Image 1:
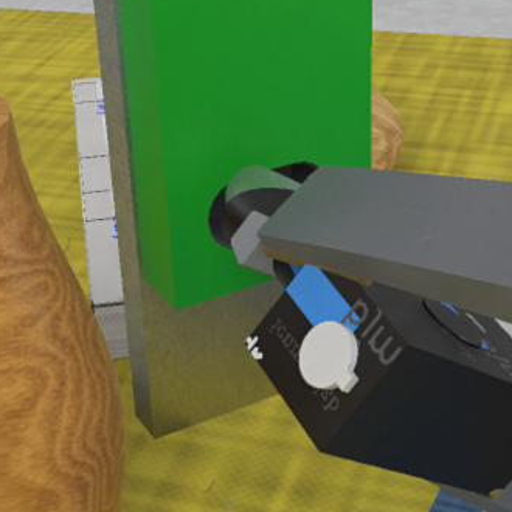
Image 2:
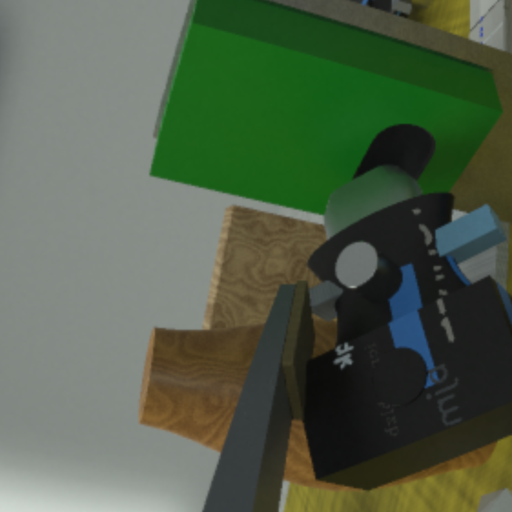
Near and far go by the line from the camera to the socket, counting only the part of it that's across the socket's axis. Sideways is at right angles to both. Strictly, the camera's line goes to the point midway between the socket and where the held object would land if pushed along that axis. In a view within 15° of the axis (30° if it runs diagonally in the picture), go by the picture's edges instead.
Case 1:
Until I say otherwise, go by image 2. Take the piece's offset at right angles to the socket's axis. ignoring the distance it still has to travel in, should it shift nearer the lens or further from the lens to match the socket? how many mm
nearer the lens, 0.9 mm
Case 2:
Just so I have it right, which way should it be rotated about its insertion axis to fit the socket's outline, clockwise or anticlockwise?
Anticlockwise
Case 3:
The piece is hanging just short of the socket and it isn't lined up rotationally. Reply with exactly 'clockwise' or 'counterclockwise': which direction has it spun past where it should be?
clockwise
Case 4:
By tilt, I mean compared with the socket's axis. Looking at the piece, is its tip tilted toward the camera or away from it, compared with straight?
toward
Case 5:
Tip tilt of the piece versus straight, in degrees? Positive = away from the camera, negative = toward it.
-8°
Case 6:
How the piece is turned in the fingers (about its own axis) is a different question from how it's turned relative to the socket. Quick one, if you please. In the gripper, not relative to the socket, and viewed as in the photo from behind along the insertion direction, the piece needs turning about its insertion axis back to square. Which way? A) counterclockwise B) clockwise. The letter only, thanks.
B
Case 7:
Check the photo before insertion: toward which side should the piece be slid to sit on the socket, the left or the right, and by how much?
The right, 7.0 mm
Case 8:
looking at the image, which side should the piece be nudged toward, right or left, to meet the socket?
right
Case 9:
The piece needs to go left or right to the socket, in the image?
Right
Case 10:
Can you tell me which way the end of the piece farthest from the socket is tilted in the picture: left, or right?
Right
